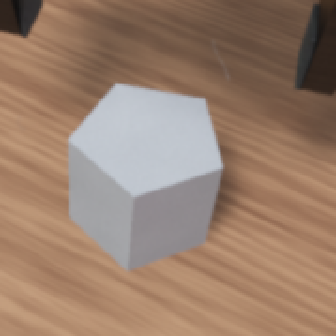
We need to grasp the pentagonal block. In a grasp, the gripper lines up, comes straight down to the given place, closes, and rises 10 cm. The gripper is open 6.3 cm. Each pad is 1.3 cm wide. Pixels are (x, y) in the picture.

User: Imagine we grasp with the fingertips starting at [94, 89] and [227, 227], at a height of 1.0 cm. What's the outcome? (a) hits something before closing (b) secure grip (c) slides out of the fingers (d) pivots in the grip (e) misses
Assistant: b
